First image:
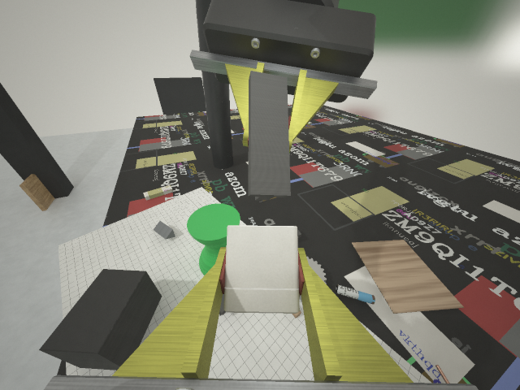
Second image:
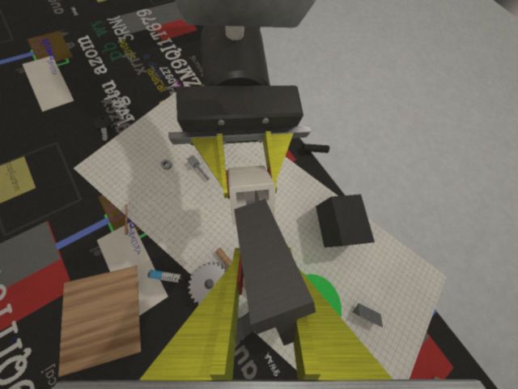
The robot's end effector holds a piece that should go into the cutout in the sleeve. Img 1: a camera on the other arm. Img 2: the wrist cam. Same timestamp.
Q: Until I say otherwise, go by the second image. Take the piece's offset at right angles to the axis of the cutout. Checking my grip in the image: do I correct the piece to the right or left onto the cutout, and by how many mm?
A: Right, 1.5 mm

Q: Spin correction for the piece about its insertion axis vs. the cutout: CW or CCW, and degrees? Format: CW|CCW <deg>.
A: CW 14

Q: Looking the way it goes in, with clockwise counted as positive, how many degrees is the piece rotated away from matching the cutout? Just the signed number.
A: -14

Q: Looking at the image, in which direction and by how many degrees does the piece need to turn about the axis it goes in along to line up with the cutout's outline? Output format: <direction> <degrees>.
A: clockwise 14

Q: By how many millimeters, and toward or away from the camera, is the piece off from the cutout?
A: 1.5 mm toward the camera.

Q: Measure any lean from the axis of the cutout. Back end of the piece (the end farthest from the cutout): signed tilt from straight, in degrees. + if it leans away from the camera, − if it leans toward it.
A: -2°

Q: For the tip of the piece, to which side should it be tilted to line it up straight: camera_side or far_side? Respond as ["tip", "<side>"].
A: ["tip", "camera_side"]

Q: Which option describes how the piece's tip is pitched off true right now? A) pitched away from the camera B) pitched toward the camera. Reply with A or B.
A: A
